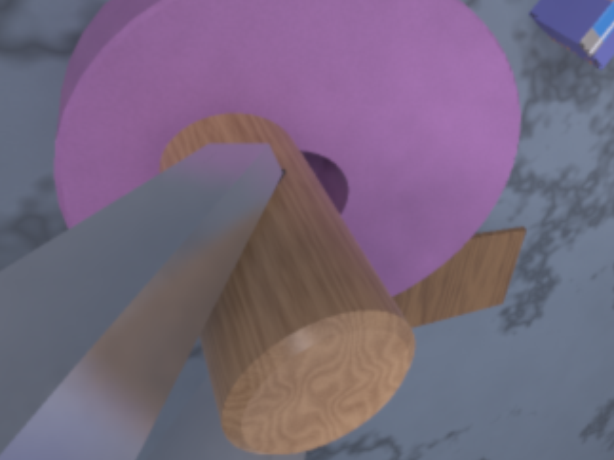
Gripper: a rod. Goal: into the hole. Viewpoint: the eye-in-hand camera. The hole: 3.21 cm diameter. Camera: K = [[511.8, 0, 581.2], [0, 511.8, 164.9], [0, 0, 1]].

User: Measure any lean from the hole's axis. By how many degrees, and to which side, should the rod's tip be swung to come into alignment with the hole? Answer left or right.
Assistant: 2 degrees, right
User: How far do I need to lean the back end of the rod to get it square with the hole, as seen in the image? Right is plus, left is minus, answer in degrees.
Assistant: -2°
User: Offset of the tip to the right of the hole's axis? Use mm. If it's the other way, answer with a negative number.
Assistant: -8.3
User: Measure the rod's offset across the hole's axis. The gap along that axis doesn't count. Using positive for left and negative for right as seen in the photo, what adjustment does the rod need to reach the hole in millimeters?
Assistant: -8.3 mm
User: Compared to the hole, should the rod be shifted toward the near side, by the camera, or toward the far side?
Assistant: Toward the far side, 16.7 mm.
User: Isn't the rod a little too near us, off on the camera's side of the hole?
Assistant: Yes
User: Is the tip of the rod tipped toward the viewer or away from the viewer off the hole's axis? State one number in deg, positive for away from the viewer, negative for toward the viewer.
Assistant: 0
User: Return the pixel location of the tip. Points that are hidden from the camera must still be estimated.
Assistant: (232, 162)
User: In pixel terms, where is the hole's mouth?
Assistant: (287, 201)
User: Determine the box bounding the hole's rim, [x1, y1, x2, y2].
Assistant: [216, 150, 348, 248]
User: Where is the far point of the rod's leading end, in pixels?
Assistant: (248, 200)
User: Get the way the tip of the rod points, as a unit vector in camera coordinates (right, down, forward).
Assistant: [-0.63, -0.48, 0.61]
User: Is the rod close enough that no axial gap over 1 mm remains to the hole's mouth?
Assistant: yes
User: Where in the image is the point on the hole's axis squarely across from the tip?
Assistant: (287, 202)
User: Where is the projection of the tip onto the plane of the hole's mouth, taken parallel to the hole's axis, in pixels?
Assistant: (232, 161)
